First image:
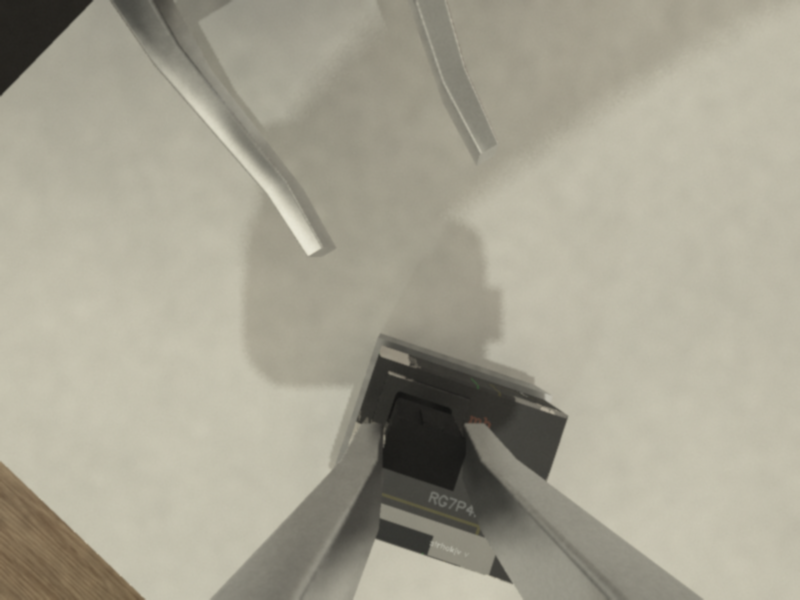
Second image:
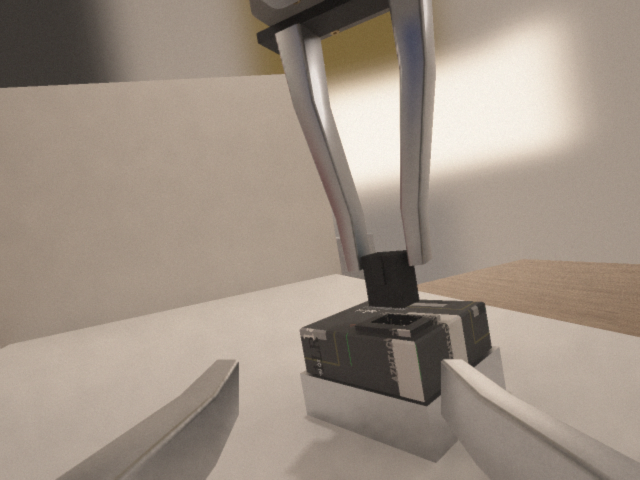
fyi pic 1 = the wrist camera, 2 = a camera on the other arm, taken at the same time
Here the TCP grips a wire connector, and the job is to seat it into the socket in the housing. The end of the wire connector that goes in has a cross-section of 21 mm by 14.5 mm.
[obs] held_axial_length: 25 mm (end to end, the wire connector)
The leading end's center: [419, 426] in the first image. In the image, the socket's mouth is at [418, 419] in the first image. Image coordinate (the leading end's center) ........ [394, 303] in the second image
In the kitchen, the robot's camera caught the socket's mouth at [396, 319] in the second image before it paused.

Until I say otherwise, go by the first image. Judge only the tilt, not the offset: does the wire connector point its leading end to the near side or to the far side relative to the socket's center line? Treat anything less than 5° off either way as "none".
none
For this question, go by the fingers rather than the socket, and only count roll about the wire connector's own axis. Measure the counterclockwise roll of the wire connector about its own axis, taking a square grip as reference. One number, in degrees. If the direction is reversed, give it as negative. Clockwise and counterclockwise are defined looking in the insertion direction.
-19
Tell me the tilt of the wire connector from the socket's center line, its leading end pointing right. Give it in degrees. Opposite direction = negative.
0
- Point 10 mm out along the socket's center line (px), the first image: [420, 428]
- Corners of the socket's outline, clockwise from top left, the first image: [397, 390], [453, 409], [440, 448], [383, 429]
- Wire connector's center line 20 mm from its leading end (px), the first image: [423, 447]
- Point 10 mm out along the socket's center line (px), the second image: [393, 299]
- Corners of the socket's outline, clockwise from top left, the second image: [369, 322], [388, 313], [424, 316], [406, 325]
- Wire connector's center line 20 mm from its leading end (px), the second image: [387, 262]
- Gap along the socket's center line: 7.9 mm
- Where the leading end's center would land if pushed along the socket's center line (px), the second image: [396, 319]
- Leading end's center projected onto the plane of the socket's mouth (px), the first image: [418, 419]
